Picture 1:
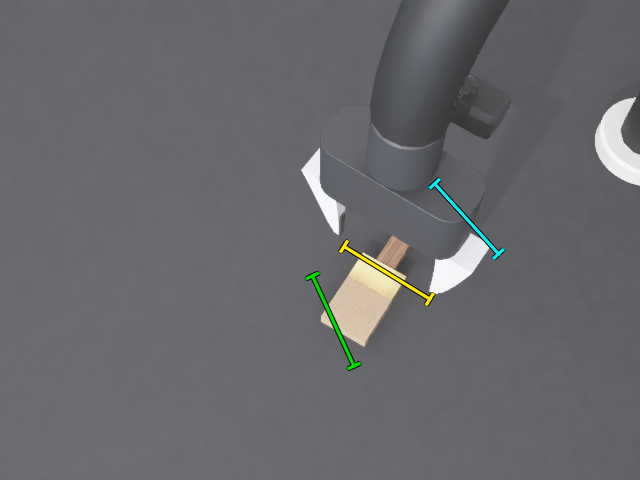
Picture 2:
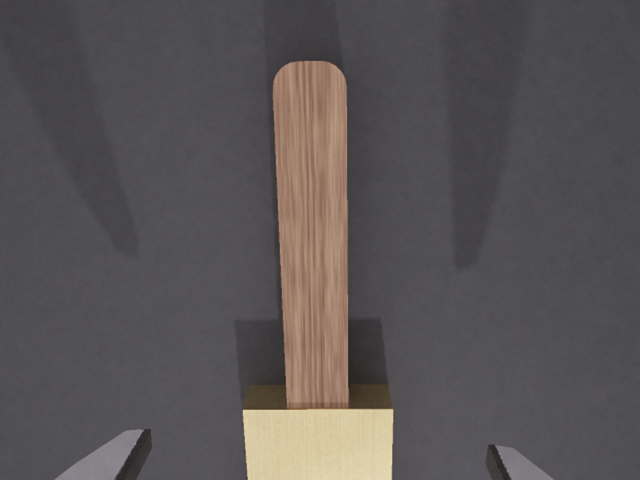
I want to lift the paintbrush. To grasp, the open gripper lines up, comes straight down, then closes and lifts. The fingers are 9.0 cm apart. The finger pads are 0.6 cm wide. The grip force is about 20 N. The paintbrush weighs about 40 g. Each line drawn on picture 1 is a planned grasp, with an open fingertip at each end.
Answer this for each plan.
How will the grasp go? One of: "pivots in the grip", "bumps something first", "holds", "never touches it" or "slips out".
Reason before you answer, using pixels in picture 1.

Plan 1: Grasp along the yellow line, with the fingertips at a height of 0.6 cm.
Open fingertips: (343, 246) and (429, 299)
Way in: clear.
The fingers overlap it by 0.7 cm from their tips.
Width at the pads: 4.3 cm
Once gripped, the pads press on it head-on.
Weight: about 40 g
Center of mass: (382, 270), 0.0 cm horizontally from the middle of where it's gripped
The pads can hold that.
Answer: holds
